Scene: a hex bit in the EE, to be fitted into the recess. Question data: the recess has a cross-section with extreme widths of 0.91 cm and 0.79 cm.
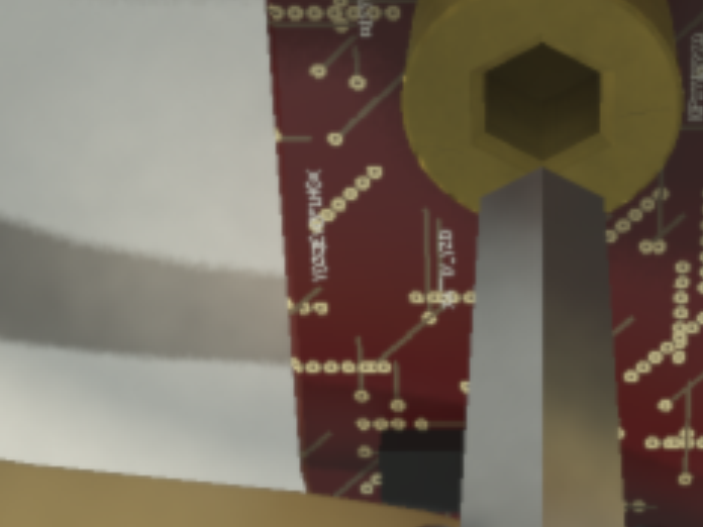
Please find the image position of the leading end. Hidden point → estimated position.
[542, 224]

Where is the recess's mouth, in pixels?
[542, 108]

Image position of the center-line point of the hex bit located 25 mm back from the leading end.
[542, 499]

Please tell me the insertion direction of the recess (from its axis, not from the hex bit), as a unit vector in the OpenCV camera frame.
[0.00, -0.44, 0.90]

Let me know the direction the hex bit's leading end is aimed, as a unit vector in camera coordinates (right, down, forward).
[0.00, -0.44, 0.90]

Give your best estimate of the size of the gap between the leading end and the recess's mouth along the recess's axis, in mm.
15 mm

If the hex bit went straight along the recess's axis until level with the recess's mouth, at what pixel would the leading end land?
[542, 108]

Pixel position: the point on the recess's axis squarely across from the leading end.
[542, 224]

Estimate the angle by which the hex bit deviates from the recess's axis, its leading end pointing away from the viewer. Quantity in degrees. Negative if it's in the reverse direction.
0

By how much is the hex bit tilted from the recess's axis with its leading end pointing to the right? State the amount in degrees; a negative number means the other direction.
0

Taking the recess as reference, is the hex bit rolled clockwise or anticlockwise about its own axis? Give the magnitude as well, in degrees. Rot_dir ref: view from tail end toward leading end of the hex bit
0 deg

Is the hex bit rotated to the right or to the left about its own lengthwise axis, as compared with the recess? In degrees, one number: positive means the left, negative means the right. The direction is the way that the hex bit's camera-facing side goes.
0
